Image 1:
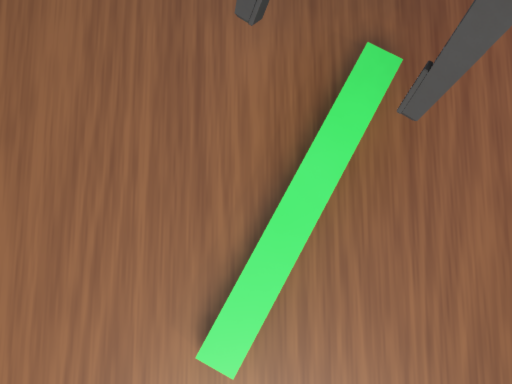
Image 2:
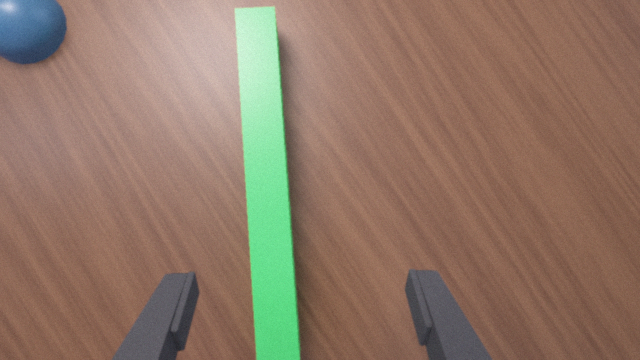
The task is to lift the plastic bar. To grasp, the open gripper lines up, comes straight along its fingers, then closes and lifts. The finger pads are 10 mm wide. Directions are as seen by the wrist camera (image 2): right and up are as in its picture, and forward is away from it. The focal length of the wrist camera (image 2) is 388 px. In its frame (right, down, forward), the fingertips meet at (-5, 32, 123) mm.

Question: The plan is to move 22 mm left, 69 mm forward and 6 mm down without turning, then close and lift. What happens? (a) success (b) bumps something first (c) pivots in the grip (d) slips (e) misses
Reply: e
